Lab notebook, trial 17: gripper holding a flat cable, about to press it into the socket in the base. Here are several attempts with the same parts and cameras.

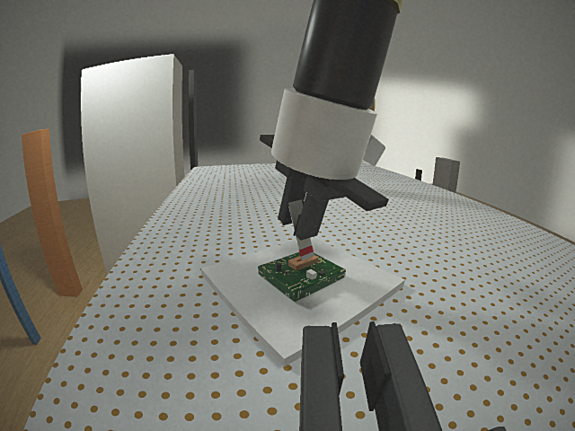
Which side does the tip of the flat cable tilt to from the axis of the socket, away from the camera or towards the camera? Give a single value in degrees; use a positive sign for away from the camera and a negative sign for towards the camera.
-14
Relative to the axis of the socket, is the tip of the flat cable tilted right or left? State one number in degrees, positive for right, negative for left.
15
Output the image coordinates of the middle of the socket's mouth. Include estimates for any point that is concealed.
(303, 258)
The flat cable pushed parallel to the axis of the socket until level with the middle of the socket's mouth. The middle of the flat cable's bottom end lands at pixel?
(308, 260)

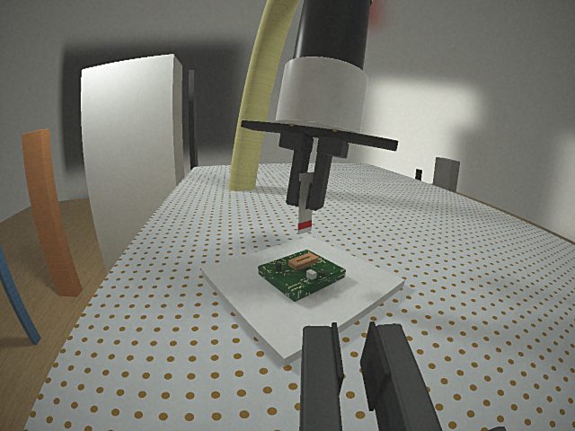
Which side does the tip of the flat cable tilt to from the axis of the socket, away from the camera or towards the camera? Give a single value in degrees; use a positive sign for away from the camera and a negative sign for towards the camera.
0
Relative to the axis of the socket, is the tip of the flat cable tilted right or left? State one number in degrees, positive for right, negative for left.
0
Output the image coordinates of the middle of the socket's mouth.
(303, 258)
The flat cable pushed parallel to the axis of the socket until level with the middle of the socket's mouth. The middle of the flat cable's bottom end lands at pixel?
(303, 258)

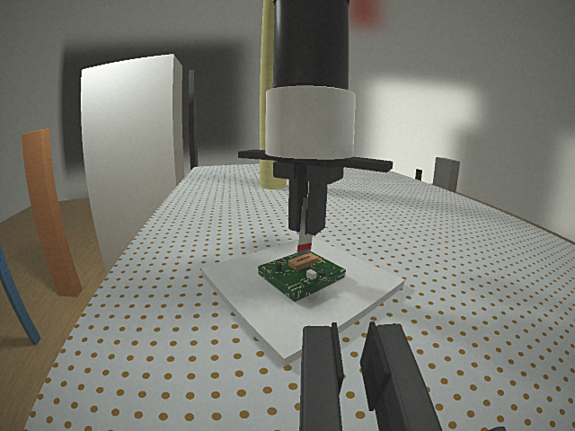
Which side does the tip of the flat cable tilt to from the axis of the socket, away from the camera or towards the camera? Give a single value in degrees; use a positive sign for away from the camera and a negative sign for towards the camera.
-4
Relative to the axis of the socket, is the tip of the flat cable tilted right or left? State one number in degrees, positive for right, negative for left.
-4
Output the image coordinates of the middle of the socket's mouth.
(303, 258)
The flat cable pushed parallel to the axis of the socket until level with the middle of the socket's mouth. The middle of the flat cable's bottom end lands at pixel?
(303, 258)

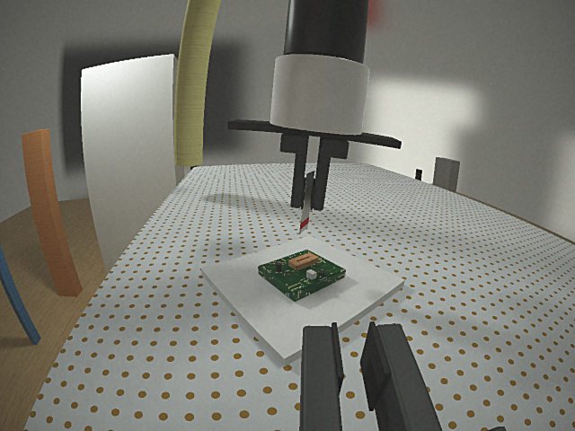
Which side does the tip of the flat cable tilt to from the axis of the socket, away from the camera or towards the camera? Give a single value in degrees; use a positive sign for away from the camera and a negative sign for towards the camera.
5
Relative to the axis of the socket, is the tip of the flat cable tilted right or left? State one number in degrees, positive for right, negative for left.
-5
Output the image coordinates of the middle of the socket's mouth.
(303, 258)
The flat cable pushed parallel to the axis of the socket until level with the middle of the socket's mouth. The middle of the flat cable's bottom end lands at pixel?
(302, 257)

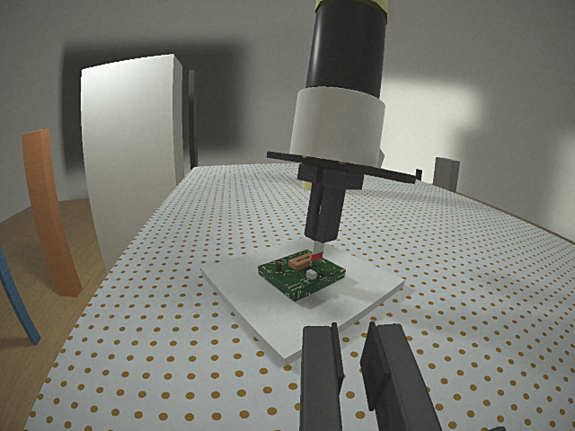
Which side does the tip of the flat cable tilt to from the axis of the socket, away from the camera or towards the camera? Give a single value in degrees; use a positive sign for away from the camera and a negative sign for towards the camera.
-6
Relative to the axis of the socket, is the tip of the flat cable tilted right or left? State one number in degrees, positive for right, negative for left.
-6
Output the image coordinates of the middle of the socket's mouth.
(303, 258)
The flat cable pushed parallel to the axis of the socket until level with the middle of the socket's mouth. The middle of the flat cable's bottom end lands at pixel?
(315, 265)

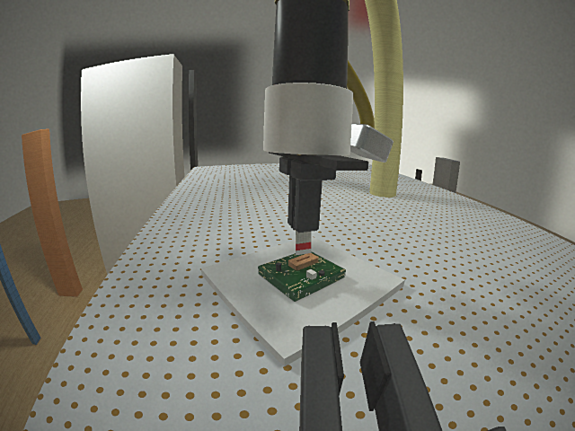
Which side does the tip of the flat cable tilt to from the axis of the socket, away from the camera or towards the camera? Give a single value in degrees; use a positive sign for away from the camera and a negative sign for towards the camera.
-7
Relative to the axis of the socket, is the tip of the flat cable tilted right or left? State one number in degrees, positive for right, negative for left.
2
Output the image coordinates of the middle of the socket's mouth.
(303, 258)
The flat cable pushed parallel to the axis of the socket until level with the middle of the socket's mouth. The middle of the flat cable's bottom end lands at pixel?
(303, 259)

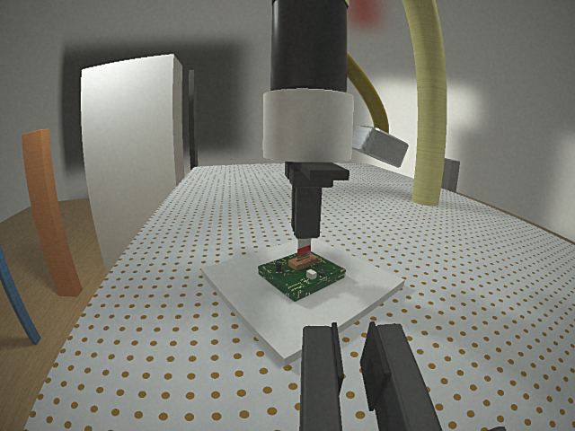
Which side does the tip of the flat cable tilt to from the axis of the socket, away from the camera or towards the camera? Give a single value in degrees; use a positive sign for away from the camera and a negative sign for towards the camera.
0
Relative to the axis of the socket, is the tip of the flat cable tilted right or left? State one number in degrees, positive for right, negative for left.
0
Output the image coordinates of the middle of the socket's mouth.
(303, 258)
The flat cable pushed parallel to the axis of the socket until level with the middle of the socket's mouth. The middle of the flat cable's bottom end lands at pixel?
(303, 258)

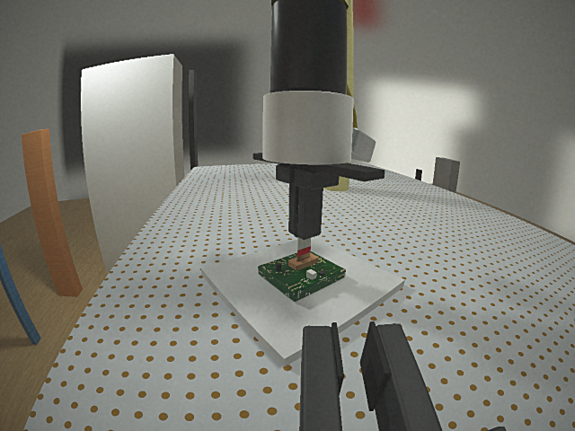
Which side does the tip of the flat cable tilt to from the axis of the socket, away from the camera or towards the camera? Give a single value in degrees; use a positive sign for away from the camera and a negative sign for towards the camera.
0
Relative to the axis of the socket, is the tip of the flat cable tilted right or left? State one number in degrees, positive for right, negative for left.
0
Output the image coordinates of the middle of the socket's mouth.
(303, 258)
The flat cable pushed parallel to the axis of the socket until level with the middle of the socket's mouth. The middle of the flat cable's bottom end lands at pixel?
(303, 258)
